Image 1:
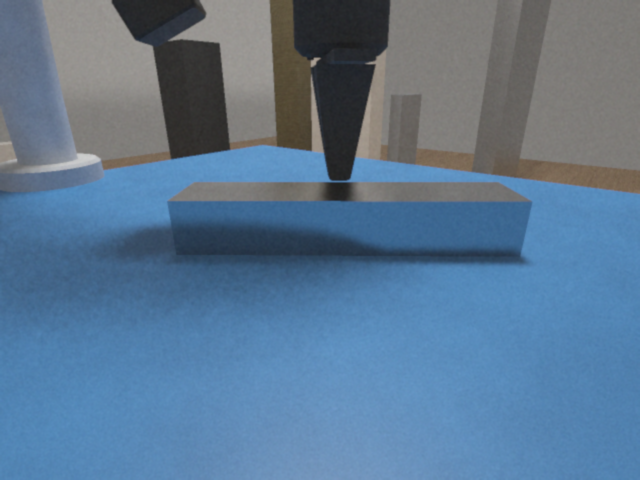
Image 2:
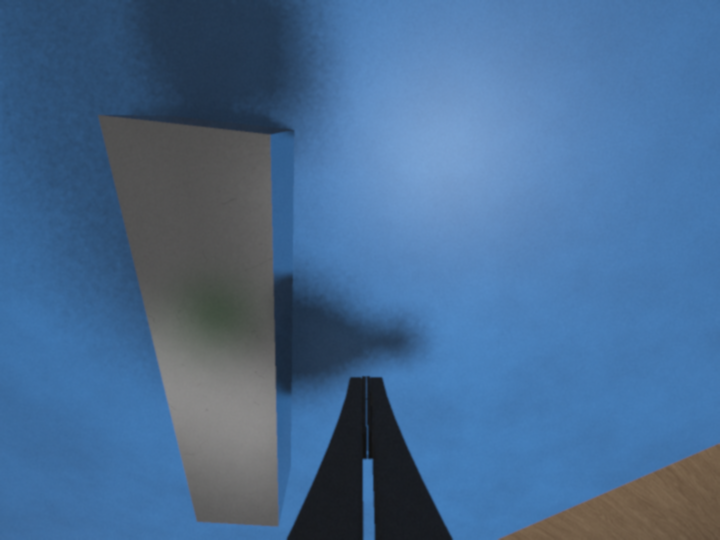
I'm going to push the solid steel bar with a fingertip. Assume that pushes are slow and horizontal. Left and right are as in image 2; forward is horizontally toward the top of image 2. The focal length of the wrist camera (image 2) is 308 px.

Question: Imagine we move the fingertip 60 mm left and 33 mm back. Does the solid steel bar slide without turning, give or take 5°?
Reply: No.

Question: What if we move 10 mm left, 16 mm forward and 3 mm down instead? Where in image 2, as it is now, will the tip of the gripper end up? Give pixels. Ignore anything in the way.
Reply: (341, 353)

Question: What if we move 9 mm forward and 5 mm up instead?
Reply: (366, 382)

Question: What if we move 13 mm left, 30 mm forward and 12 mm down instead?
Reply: (333, 310)

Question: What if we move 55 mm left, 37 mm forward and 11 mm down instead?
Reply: (224, 297)

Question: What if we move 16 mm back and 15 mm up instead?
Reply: (366, 448)
